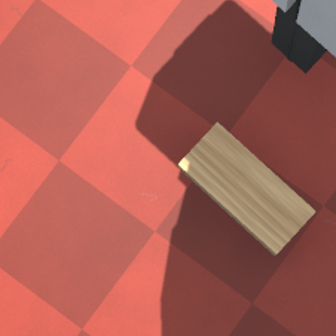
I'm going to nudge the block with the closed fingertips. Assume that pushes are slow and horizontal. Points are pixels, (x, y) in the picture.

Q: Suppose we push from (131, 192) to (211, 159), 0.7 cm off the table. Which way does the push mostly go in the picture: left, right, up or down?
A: right

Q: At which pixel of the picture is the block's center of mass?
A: (246, 190)

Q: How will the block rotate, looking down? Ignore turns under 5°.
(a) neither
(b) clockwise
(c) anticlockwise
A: b
